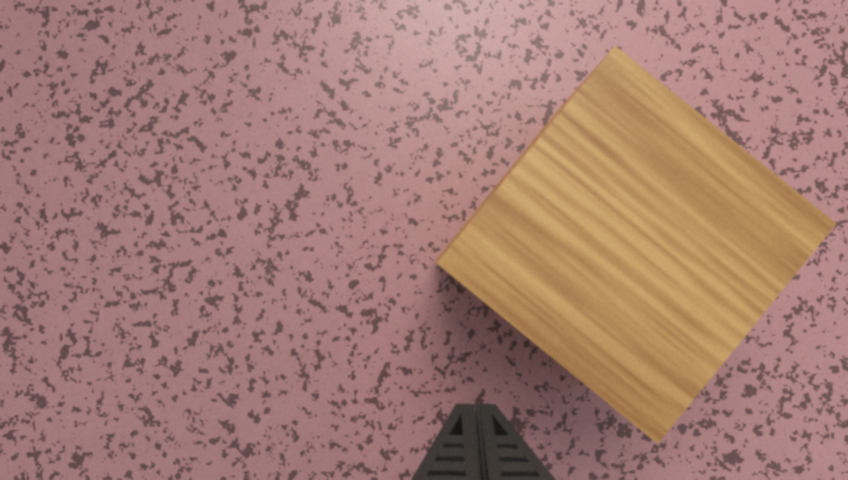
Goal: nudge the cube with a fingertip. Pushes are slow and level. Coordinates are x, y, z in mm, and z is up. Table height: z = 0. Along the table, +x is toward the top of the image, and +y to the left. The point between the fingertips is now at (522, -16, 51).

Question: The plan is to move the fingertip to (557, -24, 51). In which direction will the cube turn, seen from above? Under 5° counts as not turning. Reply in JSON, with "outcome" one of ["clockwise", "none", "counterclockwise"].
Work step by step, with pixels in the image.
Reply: The push goes from (474, 422) to (513, 265).
In the image, it goes mostly up.
The center of mass is at (598, 245). Projected to the push's height, it's at (623, 244).
The push's line passes left of the center of mass.
Pushing up, left of the center of mass, turns it clockwise.
Answer: {"outcome": "clockwise"}
